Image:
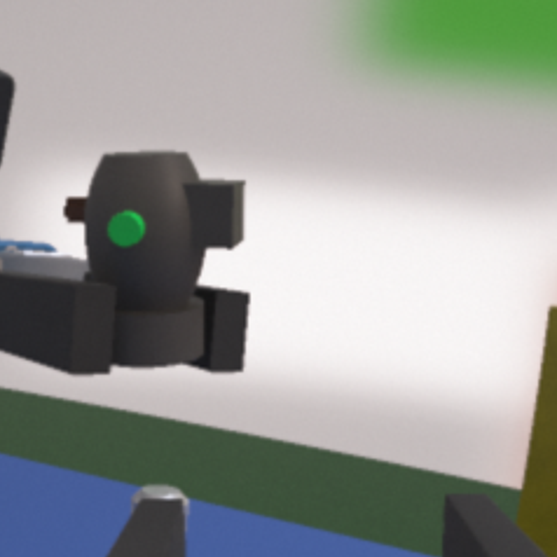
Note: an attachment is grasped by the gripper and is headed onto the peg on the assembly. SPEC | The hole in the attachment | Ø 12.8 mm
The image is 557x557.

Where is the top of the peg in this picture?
(160, 490)

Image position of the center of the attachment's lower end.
(147, 353)

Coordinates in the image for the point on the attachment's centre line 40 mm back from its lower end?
(145, 160)

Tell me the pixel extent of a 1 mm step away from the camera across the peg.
1.3

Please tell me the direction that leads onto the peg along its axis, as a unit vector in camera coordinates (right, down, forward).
[-0.09, 0.96, 0.28]

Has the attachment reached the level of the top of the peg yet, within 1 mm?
no

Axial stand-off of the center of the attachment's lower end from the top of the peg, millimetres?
27.0 mm

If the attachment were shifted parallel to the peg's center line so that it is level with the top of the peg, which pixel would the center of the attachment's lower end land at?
(139, 478)

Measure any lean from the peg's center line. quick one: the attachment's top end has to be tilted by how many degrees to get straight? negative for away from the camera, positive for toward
-8°

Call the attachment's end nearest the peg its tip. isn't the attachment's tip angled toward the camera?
no

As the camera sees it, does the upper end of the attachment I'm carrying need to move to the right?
Yes

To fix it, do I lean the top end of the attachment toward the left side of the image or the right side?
Right side

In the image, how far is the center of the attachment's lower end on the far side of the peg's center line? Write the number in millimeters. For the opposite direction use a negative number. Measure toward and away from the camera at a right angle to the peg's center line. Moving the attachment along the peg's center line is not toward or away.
+8.3

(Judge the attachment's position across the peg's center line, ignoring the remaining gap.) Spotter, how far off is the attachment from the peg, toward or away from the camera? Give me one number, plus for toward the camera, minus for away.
-8.3 mm

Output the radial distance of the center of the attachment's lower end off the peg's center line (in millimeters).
9.5 mm
